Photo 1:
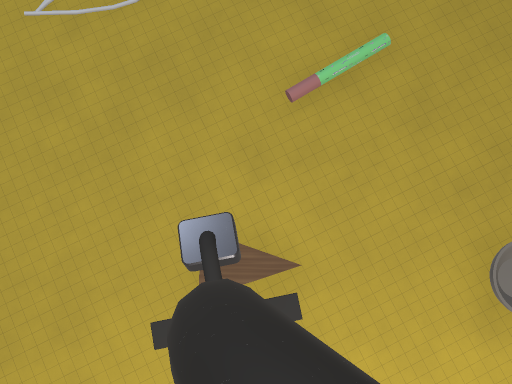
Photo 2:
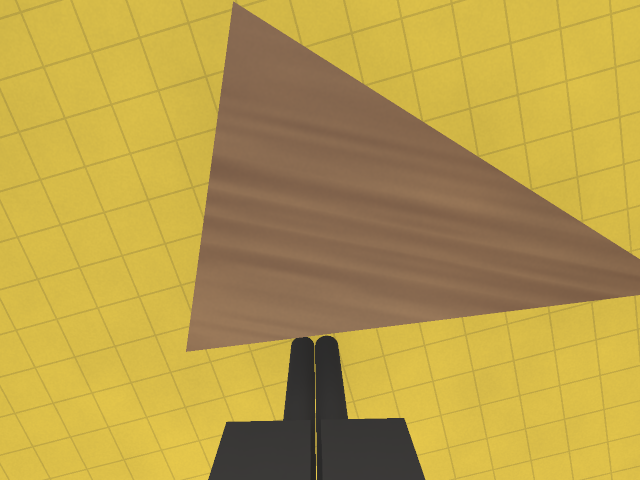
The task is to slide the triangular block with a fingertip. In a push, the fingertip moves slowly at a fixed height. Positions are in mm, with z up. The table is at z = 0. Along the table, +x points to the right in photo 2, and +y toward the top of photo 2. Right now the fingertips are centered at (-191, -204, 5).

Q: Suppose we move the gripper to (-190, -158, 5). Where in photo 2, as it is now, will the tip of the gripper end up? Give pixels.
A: (318, 220)

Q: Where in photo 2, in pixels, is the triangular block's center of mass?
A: (364, 213)

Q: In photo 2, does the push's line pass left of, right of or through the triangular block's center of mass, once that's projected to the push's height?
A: Left of it

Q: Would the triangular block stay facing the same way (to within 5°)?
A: No
